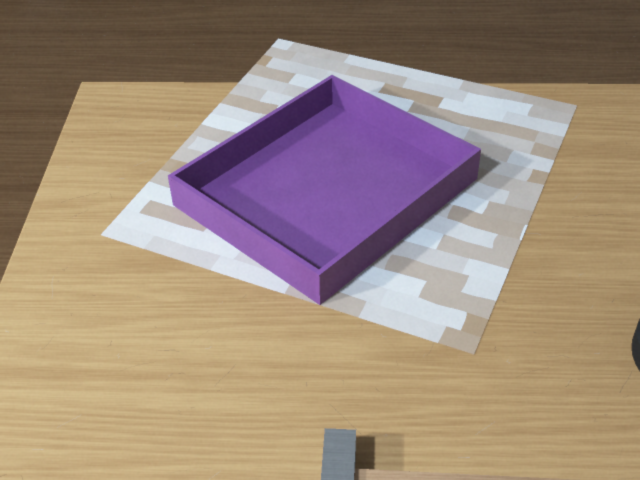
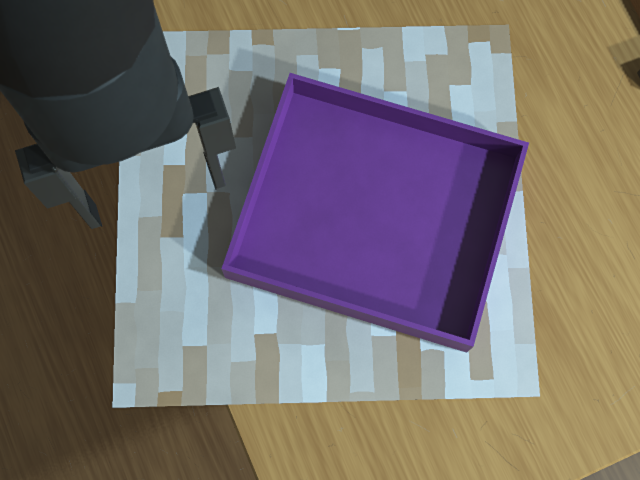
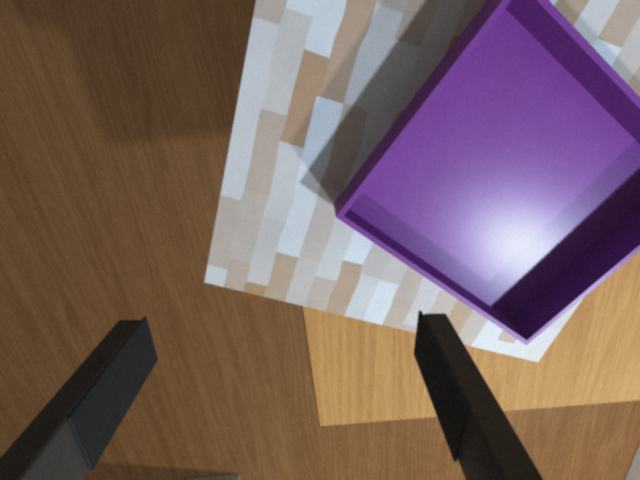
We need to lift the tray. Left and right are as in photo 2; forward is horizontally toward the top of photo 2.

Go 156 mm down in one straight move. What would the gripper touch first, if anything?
The tray
